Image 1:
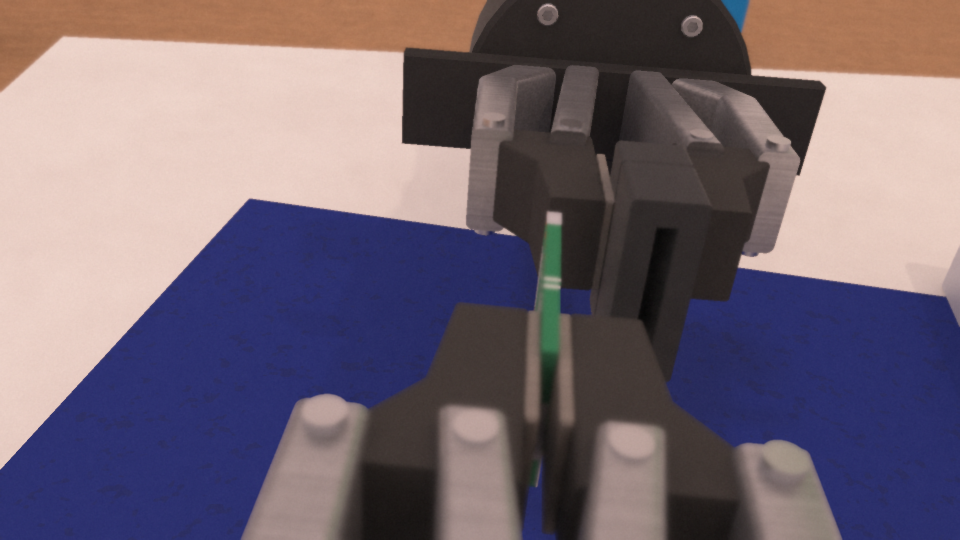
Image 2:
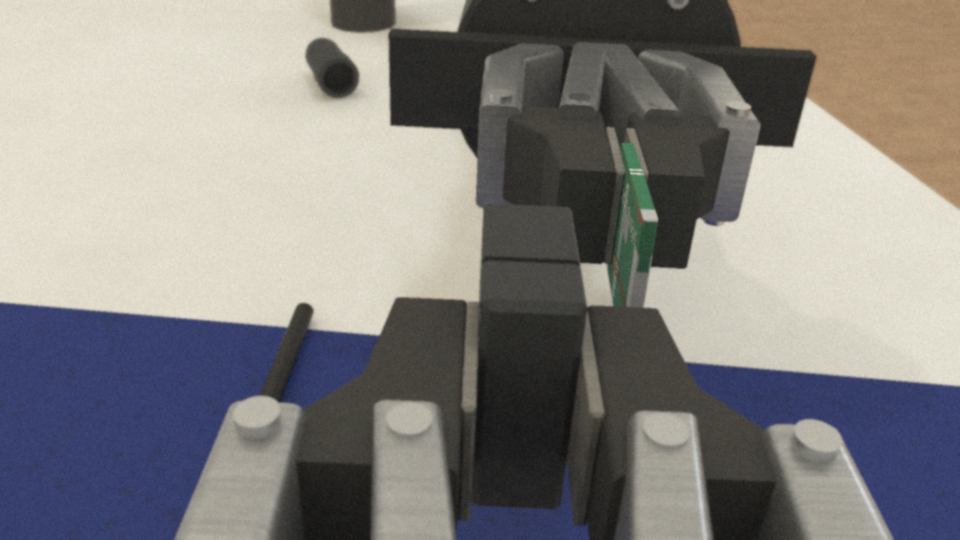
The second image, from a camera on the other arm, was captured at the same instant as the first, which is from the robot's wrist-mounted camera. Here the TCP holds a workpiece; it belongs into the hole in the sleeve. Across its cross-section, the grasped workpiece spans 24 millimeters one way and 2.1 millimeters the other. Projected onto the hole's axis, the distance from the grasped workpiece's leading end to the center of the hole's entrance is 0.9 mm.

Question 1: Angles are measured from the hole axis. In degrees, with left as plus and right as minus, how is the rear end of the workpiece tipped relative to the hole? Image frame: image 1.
+3°
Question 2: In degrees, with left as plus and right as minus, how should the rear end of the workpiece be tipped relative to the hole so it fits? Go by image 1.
-3°
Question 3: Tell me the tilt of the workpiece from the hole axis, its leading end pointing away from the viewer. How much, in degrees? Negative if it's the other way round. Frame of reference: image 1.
-3
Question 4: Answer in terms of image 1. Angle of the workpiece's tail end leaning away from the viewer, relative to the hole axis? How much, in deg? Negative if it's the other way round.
3
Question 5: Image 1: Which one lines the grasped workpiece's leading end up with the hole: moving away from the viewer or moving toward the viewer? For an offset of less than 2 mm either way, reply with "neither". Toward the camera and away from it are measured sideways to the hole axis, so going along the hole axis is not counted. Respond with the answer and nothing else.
away
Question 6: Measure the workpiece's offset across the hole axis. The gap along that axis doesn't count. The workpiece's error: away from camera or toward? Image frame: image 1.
Toward the camera.
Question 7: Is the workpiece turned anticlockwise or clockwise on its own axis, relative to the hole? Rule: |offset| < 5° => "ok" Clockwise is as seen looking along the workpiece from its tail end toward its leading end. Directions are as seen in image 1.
ok
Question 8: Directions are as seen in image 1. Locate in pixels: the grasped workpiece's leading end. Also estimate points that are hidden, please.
x=545, y=276
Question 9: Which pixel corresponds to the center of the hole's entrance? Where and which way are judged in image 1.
x=652, y=297
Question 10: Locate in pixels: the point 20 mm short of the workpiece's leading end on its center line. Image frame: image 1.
x=541, y=360
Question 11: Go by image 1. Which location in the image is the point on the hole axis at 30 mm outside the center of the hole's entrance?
x=685, y=425
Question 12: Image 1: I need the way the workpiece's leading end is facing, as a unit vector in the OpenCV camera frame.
[0.09, -0.57, 0.82]
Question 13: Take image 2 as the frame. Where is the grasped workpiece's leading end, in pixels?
x=639, y=293
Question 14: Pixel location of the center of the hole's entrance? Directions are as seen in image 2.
x=519, y=307
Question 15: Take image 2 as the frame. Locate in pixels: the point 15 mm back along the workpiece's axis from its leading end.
x=628, y=247
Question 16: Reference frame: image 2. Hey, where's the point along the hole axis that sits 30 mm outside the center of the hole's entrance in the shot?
x=515, y=211
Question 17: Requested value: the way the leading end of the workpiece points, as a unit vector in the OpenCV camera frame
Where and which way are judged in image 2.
[-0.06, 0.48, -0.88]
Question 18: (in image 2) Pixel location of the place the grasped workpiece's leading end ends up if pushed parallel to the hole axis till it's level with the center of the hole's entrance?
x=640, y=296
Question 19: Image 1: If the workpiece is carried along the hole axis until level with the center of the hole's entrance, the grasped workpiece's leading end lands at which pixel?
x=545, y=273
